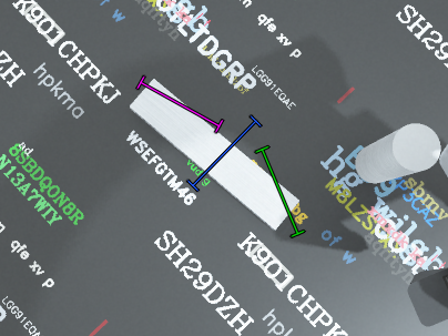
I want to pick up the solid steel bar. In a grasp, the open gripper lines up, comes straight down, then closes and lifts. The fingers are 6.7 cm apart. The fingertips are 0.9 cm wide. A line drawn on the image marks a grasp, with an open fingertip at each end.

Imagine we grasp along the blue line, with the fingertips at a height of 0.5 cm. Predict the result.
It's held firmly, and lifts cleanly.
